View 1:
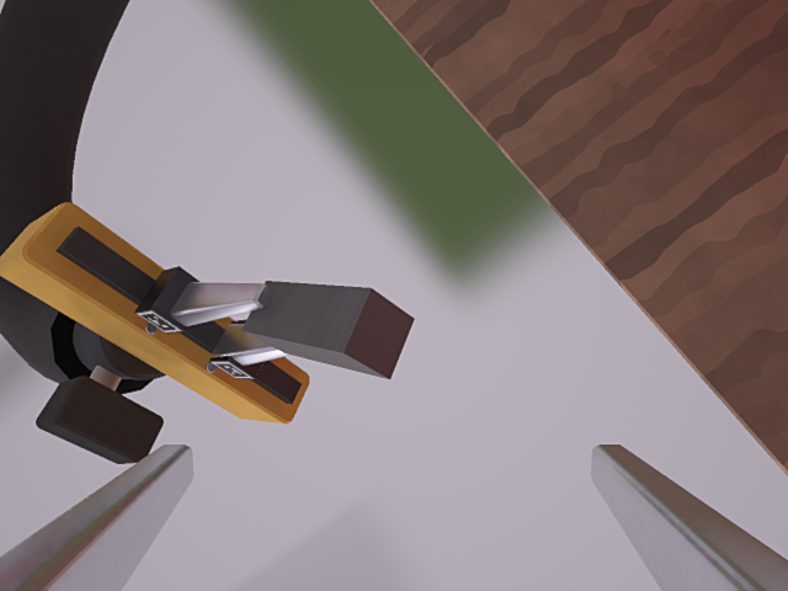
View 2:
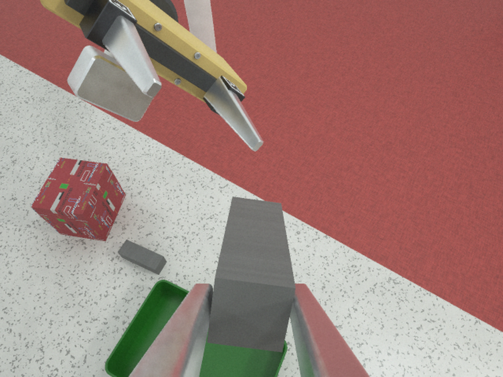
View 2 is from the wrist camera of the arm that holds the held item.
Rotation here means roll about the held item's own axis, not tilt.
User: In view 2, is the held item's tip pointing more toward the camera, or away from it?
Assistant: away

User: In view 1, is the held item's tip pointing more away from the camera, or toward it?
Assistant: toward

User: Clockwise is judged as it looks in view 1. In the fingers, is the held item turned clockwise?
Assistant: no
